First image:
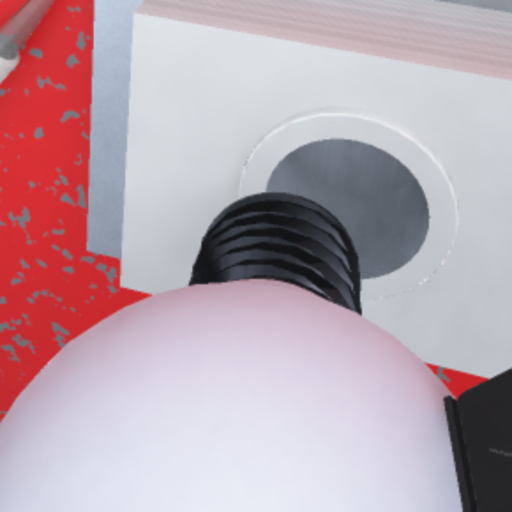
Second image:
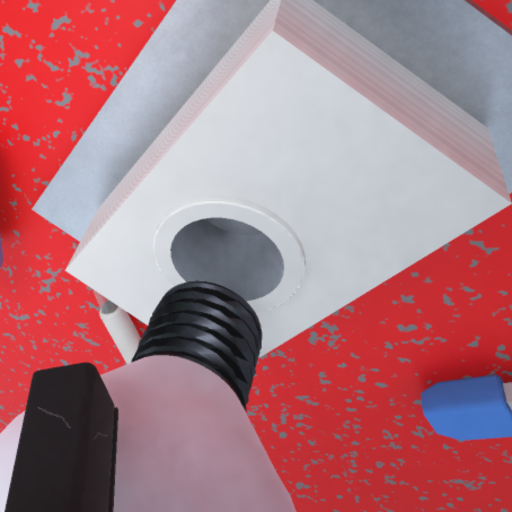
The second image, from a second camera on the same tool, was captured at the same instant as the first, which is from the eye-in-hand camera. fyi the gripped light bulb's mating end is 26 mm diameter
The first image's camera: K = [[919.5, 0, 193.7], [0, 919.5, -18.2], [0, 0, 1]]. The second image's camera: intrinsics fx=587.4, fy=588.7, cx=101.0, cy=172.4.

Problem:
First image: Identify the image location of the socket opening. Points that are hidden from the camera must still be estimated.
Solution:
(345, 211)
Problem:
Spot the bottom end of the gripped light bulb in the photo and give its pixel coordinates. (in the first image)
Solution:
(278, 261)
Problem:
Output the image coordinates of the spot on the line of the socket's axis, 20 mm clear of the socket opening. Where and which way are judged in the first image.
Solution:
(329, 287)
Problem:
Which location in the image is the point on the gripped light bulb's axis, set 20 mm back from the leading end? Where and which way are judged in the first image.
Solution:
(268, 338)
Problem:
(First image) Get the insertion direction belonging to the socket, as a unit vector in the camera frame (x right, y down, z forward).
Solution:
[0.27, -0.34, 0.90]
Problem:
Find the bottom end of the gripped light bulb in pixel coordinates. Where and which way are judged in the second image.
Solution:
(208, 322)
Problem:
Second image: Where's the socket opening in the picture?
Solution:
(225, 261)
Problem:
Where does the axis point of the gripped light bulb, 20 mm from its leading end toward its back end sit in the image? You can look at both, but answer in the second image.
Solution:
(187, 383)
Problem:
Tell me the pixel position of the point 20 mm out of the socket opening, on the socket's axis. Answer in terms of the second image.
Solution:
(210, 324)
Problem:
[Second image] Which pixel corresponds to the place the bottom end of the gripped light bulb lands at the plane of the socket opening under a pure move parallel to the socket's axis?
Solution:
(217, 287)
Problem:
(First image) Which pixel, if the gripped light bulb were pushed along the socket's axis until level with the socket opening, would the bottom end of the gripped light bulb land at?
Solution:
(290, 219)
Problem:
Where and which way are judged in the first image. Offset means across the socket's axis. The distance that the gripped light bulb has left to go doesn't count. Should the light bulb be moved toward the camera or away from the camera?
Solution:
toward the camera
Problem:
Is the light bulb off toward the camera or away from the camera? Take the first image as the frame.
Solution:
away from the camera
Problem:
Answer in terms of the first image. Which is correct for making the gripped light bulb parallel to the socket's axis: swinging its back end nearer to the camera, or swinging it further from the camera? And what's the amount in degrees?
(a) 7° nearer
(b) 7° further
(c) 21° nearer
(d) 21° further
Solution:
b
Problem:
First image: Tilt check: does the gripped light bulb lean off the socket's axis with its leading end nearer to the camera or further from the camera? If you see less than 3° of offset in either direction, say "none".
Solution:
further
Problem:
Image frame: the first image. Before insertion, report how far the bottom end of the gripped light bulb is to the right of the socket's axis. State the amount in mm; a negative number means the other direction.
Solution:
-8
